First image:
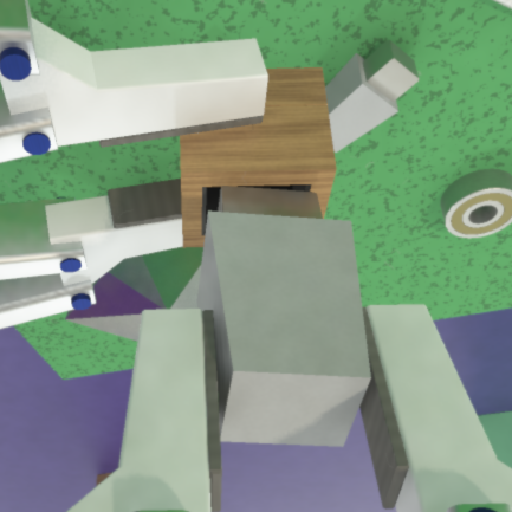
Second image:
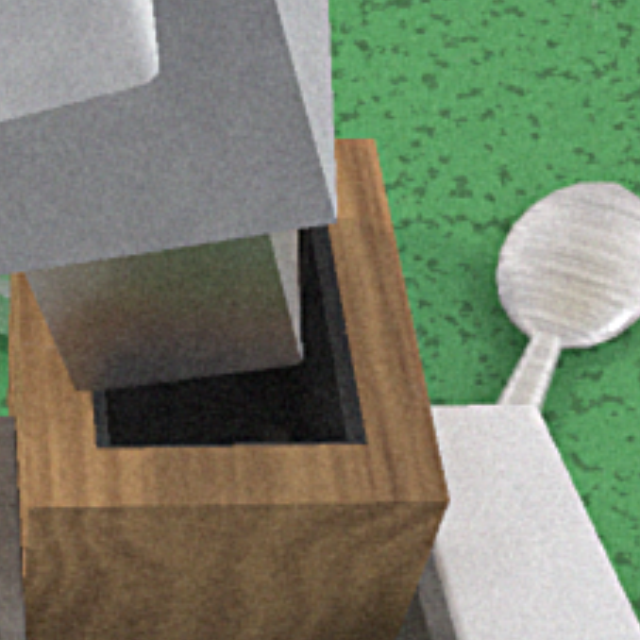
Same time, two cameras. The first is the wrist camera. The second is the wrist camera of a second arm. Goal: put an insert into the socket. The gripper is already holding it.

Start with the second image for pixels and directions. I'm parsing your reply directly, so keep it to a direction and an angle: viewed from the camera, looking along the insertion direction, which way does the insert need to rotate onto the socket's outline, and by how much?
counterclockwise 5.9°
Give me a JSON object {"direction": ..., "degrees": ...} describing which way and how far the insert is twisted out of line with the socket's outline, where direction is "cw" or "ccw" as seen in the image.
{"direction": "cw", "degrees": 5.9}
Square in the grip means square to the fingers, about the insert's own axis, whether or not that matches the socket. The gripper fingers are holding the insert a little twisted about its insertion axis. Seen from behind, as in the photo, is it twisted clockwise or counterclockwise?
Clockwise
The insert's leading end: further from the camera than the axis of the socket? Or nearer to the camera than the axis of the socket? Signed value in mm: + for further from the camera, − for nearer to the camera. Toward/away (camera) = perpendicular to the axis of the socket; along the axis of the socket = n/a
1
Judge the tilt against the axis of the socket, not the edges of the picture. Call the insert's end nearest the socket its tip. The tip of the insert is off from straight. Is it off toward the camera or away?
away
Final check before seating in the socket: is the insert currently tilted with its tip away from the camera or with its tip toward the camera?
It is tilted with its tip 4.0° away from the camera.
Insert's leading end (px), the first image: [263, 215]
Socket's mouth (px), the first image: [253, 211]
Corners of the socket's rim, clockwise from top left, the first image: [206, 189], [306, 187], [297, 231], [205, 233]
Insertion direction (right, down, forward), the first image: [-0.02, -0.91, 0.42]
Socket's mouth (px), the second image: [214, 308]
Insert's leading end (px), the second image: [191, 262]
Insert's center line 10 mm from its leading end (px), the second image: [149, 128]
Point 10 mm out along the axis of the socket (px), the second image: [237, 171]
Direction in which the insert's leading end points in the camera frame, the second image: [0.31, 0.52, 0.80]
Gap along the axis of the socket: 2 mm
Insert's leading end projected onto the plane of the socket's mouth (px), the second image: [187, 289]
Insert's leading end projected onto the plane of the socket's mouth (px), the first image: [262, 206]
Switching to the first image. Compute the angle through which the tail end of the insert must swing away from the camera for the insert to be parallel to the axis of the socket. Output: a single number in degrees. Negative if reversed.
17.6
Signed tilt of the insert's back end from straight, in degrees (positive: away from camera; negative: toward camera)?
-17.6°
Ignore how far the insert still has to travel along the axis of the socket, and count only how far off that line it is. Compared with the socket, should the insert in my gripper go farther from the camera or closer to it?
It should go farther from the camera.
